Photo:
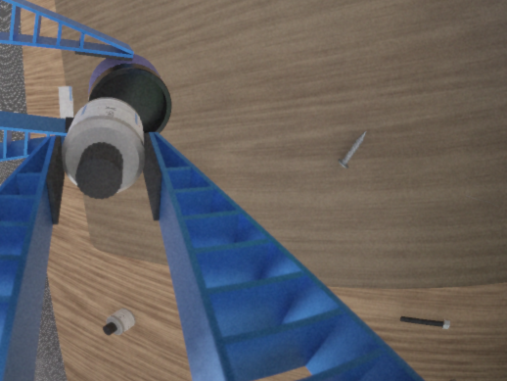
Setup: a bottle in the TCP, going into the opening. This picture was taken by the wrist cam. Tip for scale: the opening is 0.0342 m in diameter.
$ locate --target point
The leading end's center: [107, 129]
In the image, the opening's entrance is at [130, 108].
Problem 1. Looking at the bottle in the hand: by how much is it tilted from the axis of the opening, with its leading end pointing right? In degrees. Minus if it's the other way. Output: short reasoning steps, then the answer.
Leading end at [107, 129]
30 mm back along its center line: [101, 163]
If it were straight, that would be at [110, 168]
The difference has a component of 7.9 px left
At about 3.03 px/mm, that's 7.9 / 3.03 = 2.6 mm
Its rear end leans asin(2.6 / 30) = 5° that way, so its leading end points right
Answer: 5
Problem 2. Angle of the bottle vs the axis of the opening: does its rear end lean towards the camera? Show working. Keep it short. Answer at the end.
Leading end at [107, 129]
30 mm back along its center line: [101, 163]
If it were straight, that would be at [110, 168]
The difference has a component of 6.0 px towards the camera
At about 2.59 px/mm, that's 6.0 / 2.59 = 2.3 mm
Its rear end leans asin(2.3 / 30) = 4° that way, so its leading end points away from the camera
Answer: Yes
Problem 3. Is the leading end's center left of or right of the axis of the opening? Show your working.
Leading end at [107, 129], opening at [130, 108]
Gap along the axis ≈ 19.5 mm
Pushed straight in, it lands at [106, 111]
Its miss has a component of 23.9 px left
Scale that way ≈ 2.18 px/mm
Offset = 23.9 / 2.18 = 11.0 mm
Answer: Left
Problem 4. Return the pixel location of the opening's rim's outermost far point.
[134, 141]
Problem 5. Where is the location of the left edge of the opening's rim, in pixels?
[93, 114]
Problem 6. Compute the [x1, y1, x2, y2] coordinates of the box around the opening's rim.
[92, 73, 166, 142]
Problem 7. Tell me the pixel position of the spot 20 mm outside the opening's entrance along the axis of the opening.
[134, 127]
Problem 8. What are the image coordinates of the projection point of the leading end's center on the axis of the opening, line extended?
[134, 126]
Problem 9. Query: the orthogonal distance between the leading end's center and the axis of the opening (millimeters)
11.0
